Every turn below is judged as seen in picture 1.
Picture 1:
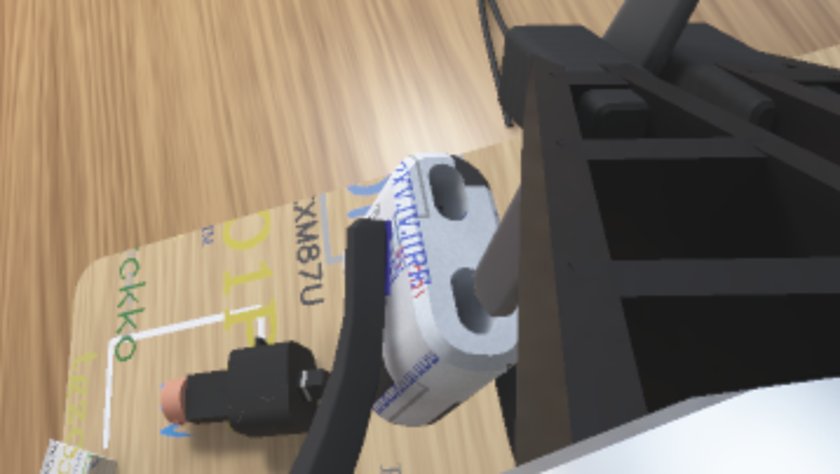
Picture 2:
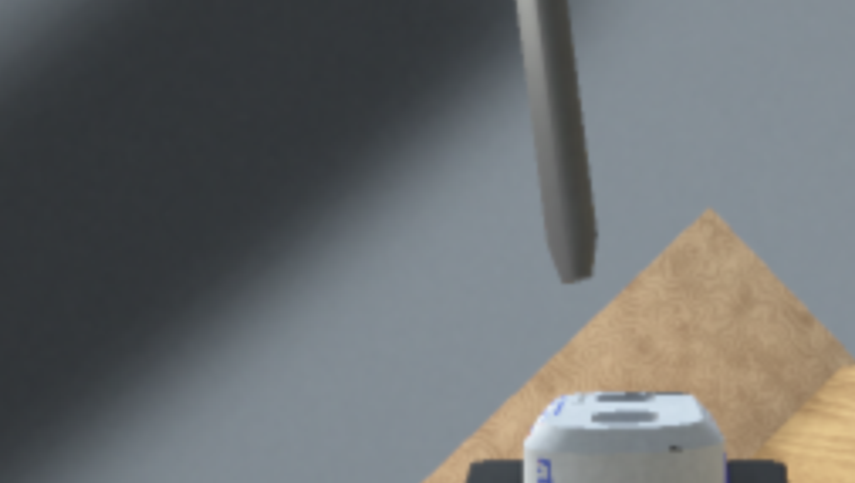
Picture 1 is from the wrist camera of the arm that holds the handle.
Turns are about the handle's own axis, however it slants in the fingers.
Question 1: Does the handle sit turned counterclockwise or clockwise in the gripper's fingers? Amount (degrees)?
Counterclockwise, 22°
